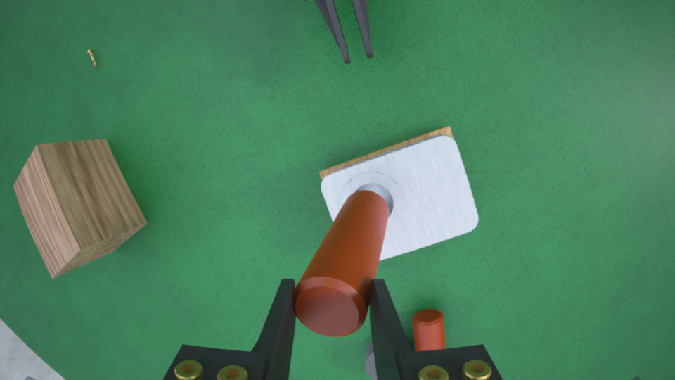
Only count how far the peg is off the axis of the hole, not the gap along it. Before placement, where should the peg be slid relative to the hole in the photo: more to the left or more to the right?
It should be slid more to the right.
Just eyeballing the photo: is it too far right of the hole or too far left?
It's too far left.
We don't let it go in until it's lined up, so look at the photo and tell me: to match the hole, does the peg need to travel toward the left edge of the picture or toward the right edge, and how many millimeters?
Toward the right edge, 0.9 mm
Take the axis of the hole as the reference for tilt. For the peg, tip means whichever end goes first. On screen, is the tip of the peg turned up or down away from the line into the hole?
up
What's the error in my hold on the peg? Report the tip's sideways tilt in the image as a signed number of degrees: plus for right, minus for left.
3°
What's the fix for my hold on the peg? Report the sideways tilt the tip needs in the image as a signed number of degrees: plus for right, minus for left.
-3°
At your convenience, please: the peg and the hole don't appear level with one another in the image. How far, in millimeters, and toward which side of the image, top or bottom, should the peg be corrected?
Toward the bottom, 2.5 mm
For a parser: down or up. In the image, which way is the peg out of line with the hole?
up
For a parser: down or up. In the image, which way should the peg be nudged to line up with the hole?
down
